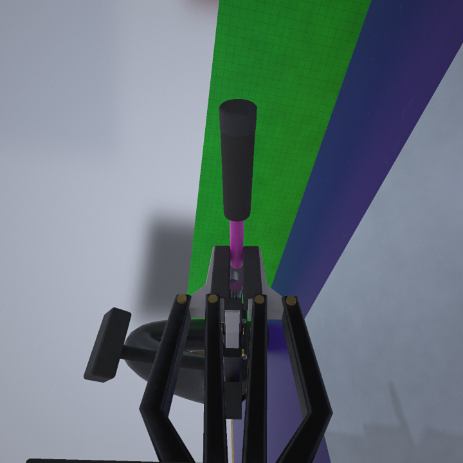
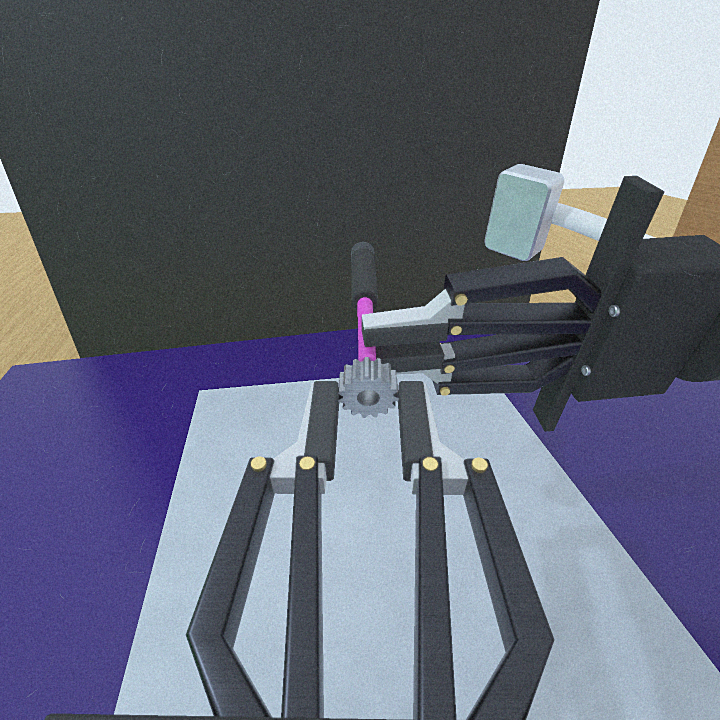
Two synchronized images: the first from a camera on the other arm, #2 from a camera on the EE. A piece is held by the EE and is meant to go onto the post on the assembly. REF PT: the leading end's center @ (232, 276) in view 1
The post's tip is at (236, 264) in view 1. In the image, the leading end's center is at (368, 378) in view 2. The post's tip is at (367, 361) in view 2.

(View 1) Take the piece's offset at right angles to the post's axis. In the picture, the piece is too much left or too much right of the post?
Too much left
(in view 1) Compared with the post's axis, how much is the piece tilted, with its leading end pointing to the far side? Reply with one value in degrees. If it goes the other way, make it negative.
-2
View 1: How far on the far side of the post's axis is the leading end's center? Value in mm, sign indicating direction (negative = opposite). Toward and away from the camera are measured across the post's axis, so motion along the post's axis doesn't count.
0
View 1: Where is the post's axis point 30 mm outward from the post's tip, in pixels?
(236, 290)
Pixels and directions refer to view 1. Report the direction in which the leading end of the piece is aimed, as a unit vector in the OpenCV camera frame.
[-0.01, -0.66, -0.75]
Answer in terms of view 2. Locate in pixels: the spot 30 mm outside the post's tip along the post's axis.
(369, 416)
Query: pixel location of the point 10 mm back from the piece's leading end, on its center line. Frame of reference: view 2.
(368, 397)
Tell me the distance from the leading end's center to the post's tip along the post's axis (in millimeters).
13 mm
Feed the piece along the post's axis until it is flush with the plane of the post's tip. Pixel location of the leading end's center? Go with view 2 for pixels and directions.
(367, 357)
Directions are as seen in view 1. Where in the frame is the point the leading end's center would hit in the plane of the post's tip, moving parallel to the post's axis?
(232, 264)
